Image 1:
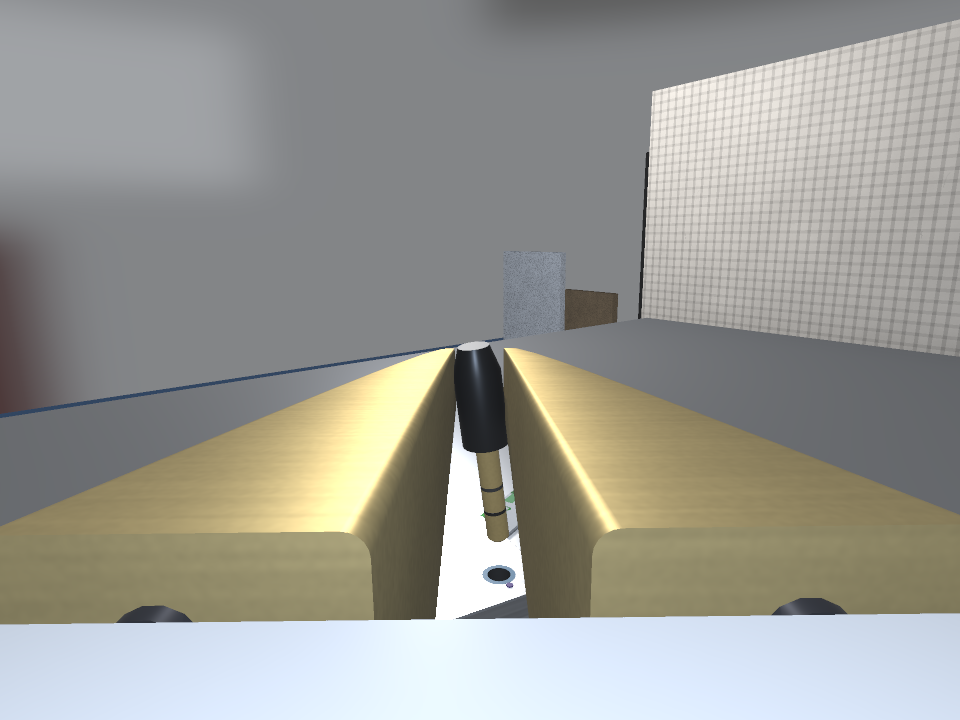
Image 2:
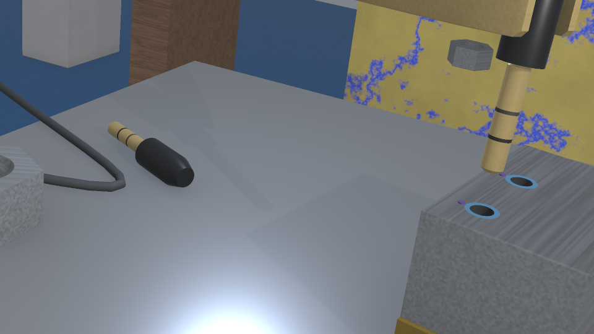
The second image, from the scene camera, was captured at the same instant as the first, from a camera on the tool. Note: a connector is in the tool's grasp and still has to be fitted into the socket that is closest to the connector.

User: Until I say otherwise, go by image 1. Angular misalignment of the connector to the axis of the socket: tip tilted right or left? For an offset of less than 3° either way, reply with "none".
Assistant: Right
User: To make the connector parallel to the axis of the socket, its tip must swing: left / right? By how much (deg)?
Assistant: Left, 6.3°
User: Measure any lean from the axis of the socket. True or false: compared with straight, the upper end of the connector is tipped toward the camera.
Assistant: True
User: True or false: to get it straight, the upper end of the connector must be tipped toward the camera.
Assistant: False
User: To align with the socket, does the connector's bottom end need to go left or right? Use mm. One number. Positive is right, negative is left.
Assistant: 0.1
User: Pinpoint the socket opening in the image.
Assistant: (498, 574)
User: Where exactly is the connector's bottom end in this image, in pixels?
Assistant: (498, 537)
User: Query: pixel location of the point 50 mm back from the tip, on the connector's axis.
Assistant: (476, 373)
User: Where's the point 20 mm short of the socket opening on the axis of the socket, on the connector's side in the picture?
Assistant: (498, 511)
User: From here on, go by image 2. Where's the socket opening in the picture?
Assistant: (481, 210)
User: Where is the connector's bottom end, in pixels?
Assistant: (490, 171)
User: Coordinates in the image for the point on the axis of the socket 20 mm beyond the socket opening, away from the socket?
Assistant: (497, 143)
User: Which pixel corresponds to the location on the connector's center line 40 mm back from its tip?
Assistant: (530, 24)
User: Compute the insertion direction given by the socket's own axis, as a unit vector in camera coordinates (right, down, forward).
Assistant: [-0.12, 0.91, 0.39]
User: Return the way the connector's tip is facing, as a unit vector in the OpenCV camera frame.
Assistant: [-0.19, 0.94, 0.28]
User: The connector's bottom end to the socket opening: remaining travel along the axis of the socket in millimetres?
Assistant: 11.8 mm
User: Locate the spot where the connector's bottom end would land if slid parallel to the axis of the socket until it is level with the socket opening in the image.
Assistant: (481, 210)
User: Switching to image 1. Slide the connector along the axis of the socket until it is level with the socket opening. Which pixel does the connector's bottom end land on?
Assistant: (498, 574)
